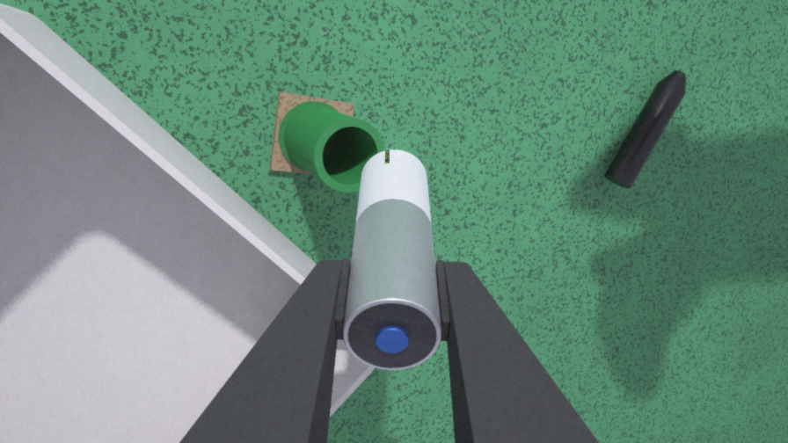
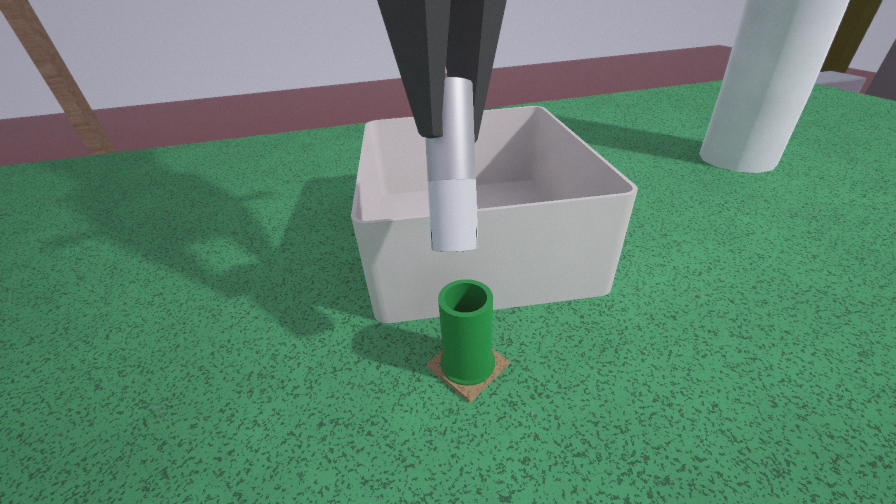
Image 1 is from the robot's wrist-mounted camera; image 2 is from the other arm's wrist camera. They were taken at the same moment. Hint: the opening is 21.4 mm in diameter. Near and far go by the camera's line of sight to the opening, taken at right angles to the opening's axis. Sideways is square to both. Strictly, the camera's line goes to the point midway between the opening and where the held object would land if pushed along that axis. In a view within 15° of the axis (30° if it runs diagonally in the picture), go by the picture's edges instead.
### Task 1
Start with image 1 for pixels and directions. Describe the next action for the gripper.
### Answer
Tilt the gripped battery's back end 25° toward the top of the picture and 13° to the far side, pivoting on its tip. Move the gripped battery 0.4 cm to the near side. Then guide it straight in.
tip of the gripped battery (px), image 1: (394, 179)
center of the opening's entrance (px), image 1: (350, 156)
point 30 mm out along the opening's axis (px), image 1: (381, 172)
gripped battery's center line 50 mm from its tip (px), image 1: (392, 277)
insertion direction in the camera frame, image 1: [-0.39, -0.28, 0.88]
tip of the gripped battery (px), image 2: (454, 248)
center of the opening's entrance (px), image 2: (465, 297)
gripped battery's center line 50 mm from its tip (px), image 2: (449, 133)
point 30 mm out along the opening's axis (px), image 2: (463, 248)
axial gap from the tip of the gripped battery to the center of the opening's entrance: 3.1 cm
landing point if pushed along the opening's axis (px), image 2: (457, 299)
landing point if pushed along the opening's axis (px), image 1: (360, 161)
